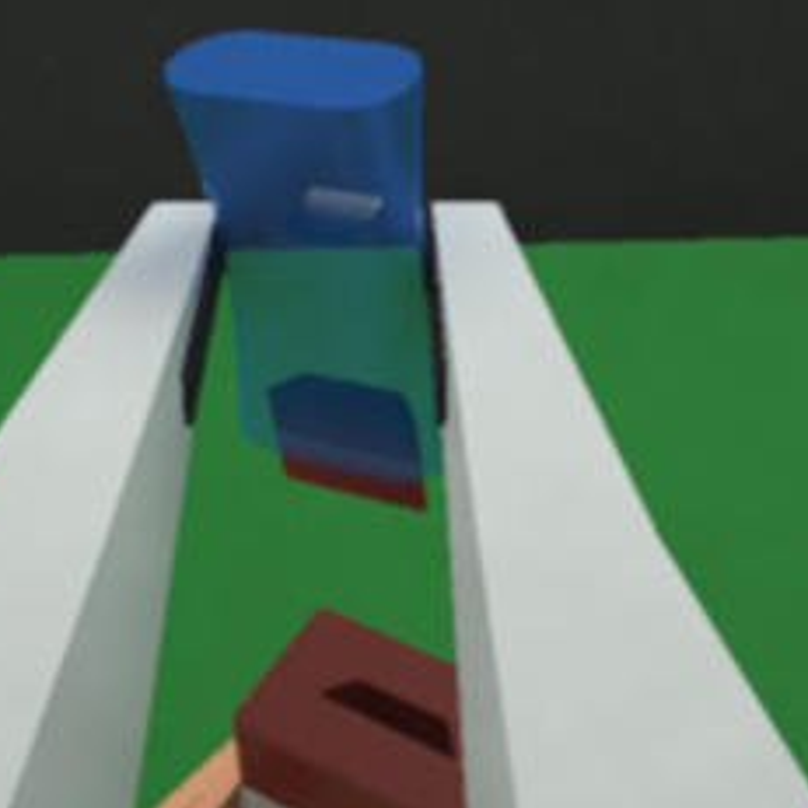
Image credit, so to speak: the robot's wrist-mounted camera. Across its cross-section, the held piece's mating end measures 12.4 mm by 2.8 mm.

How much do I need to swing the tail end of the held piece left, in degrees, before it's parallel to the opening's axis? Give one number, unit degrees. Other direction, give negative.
-4.1
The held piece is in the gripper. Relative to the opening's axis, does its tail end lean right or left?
Left
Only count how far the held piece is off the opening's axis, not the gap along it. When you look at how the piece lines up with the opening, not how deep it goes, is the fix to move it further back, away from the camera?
No
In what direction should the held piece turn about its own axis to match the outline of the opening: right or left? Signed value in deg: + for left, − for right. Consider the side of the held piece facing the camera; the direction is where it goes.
+7.2
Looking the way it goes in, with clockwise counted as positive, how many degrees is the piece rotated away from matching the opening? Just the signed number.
-7.2
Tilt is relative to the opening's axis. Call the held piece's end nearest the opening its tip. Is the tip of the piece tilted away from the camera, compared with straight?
Yes
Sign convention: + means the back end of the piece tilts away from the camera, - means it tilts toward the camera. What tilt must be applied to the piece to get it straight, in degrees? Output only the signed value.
+5.2
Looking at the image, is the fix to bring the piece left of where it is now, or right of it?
The fix is to bring it right.
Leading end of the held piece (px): (361, 483)
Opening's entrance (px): (393, 712)
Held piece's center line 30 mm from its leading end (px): (306, 159)
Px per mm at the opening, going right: 12.3
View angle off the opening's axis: 41.4°
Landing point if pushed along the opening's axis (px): (375, 678)
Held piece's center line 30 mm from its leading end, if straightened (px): (336, 137)
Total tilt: 6.6°
